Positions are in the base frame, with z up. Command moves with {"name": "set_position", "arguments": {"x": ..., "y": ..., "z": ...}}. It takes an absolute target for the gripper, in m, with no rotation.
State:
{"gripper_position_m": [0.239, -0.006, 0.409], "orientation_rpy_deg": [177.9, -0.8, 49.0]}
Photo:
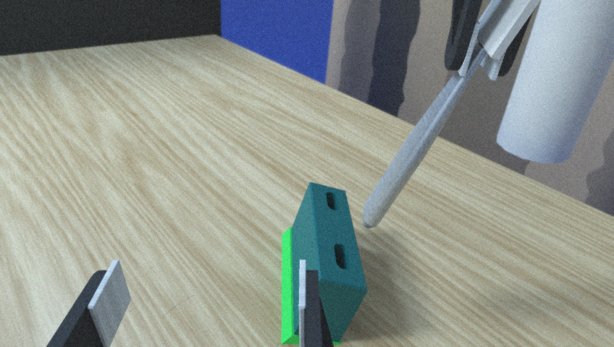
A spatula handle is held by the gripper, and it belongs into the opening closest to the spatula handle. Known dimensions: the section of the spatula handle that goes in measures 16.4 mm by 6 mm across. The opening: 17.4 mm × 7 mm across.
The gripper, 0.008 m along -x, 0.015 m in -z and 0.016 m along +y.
{"name": "set_position", "arguments": {"x": 0.231, "y": 0.010, "z": 0.394}}
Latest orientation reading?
[177.9, -0.8, 49.0]
